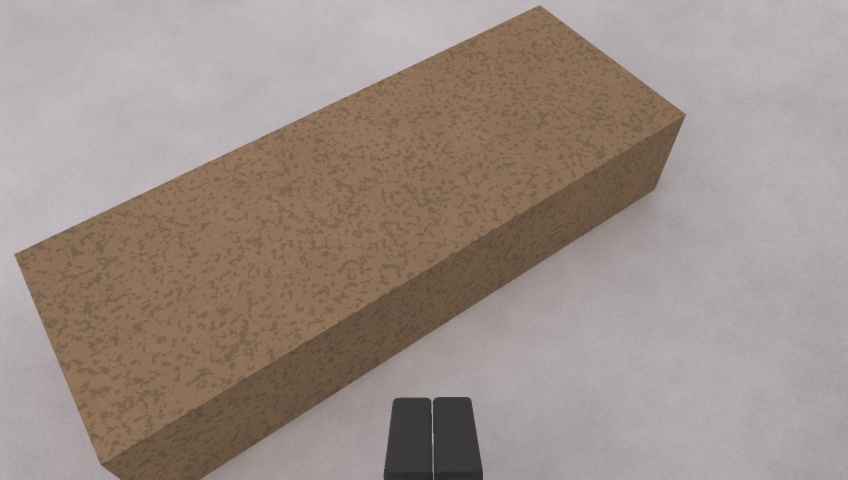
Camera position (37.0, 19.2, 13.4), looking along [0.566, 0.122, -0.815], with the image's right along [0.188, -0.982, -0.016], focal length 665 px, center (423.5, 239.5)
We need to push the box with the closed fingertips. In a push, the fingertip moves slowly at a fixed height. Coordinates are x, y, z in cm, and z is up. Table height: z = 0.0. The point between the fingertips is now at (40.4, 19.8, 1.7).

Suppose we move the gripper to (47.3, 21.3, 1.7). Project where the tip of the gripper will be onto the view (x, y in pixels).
(425, 162)

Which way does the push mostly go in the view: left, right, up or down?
up

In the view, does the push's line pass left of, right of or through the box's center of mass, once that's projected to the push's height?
Right of it

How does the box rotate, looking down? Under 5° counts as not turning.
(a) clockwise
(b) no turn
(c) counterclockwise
c

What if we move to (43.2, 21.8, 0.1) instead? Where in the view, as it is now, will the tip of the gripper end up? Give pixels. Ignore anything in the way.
(368, 347)

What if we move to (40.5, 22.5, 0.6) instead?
(299, 454)
